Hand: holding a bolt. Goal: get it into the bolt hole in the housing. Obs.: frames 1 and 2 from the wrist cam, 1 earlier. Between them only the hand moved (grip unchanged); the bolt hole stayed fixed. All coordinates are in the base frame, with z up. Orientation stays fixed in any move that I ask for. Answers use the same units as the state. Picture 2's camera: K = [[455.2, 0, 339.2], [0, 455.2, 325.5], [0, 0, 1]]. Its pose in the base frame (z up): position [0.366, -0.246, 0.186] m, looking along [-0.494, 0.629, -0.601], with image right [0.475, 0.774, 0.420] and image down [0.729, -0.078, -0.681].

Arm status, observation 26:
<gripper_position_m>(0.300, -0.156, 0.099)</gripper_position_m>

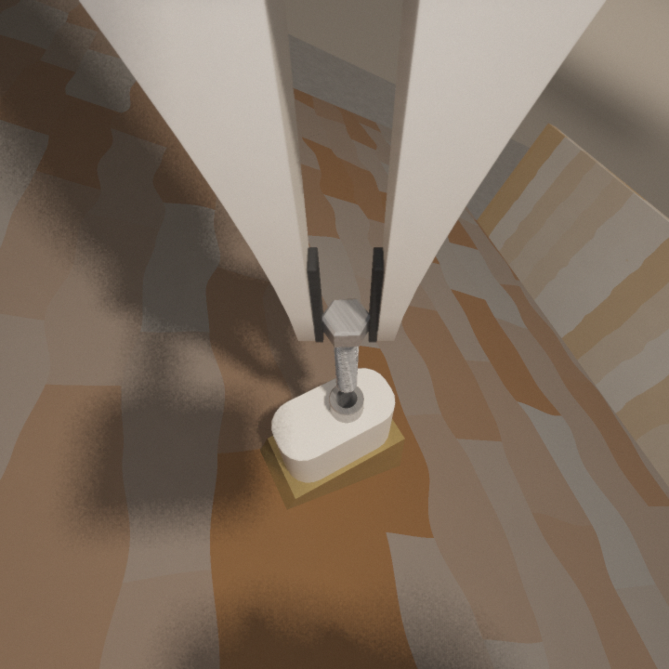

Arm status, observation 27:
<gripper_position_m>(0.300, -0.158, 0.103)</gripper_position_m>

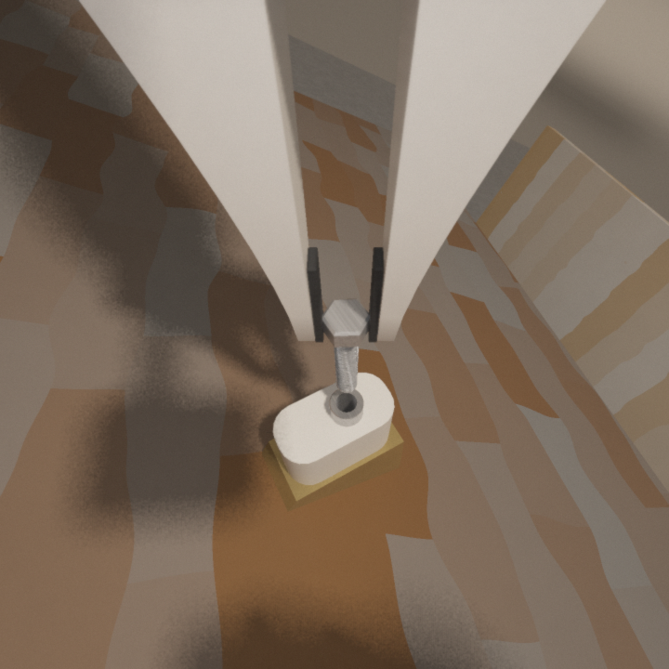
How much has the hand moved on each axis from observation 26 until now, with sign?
(0.000, -0.002, 0.004)
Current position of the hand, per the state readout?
(0.300, -0.158, 0.103)
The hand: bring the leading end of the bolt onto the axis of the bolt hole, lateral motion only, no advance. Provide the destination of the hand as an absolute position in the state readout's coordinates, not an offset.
(0.302, -0.159, 0.102)
